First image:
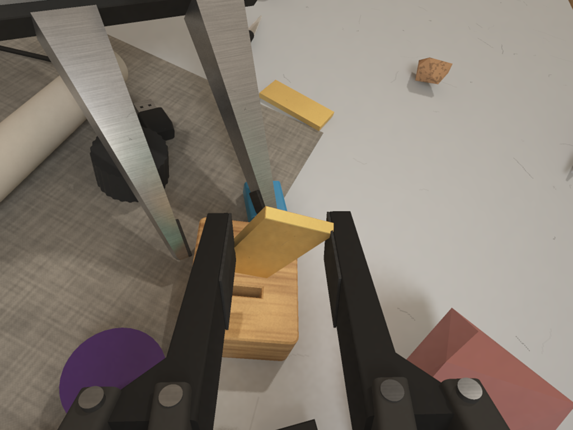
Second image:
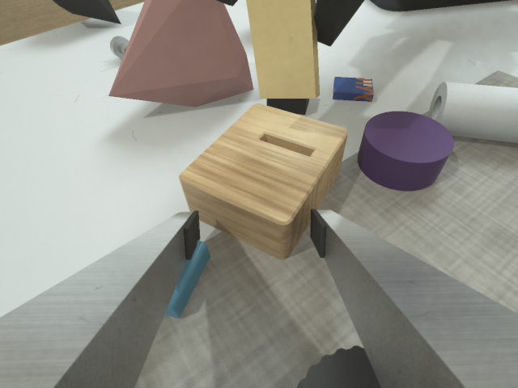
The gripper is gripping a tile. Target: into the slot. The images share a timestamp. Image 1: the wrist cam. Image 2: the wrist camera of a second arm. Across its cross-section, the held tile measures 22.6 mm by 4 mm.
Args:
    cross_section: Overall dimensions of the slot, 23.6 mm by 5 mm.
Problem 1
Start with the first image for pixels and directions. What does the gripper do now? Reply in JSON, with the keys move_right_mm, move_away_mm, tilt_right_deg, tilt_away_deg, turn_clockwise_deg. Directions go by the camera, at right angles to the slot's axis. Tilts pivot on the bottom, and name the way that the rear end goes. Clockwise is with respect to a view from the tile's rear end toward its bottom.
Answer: {"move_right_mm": -0.2, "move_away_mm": 1.1, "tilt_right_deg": -15, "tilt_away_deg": 10, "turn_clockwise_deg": 1}
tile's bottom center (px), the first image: (240, 268)
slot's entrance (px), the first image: (235, 289)
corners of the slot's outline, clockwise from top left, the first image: (209, 282), (262, 287), (261, 297), (207, 292)
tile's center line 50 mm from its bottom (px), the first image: (297, 223)
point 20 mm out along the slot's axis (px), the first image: (240, 267)
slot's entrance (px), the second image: (286, 143)
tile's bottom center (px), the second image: (289, 97)
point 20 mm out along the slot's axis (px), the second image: (287, 100)
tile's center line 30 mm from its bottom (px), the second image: (279, 3)
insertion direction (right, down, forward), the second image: [0.04, 0.67, 0.74]
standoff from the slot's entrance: 20.9 mm
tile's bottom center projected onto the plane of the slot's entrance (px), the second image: (287, 141)
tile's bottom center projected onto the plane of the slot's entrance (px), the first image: (235, 292)

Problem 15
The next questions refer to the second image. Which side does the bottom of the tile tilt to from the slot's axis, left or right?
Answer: right

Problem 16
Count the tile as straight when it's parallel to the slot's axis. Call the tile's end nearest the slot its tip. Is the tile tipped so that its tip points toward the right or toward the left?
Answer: Its tip points toward the right.

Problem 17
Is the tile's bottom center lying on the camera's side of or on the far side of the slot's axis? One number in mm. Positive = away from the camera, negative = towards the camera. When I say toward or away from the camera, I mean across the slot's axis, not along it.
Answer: 1.0

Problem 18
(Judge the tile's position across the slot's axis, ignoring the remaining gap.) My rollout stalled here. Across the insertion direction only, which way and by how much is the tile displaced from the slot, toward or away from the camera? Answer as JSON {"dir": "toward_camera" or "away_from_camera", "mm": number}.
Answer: {"dir": "away_from_camera", "mm": 1.0}

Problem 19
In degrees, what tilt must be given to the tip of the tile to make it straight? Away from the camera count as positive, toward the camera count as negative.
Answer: +16°

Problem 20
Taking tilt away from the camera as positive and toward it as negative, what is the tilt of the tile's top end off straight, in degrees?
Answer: +16°
